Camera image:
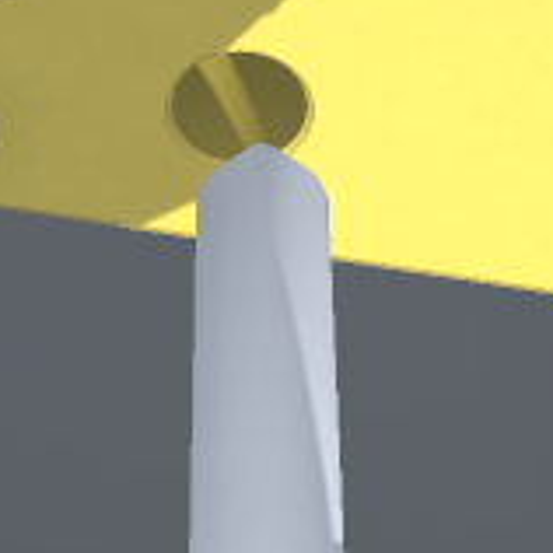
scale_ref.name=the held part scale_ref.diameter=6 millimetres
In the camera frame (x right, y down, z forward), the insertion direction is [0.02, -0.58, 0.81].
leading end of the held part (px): [261, 159]
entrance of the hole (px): [239, 111]
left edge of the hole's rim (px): [171, 112]
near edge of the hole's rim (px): [239, 55]
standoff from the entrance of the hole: 3.6 mm
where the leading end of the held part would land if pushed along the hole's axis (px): [261, 114]
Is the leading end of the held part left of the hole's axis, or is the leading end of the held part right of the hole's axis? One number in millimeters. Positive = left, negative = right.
-1.0
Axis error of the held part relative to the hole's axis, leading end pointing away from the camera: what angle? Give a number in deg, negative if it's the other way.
0
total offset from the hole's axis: 1.0 mm
